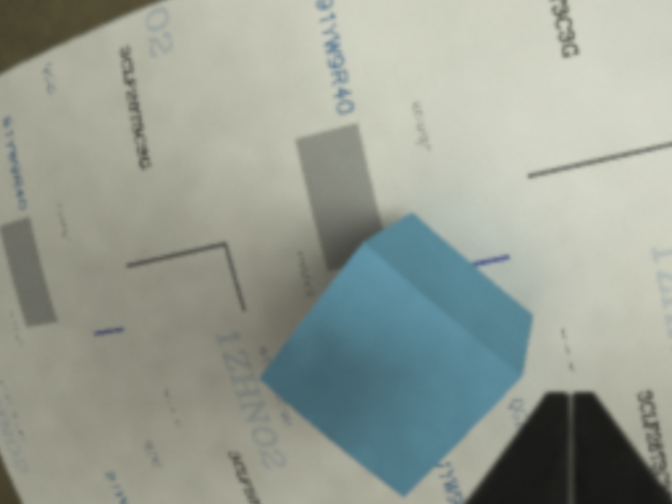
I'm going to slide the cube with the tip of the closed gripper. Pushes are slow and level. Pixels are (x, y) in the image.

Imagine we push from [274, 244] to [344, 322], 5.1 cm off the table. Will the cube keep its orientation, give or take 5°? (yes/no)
yes
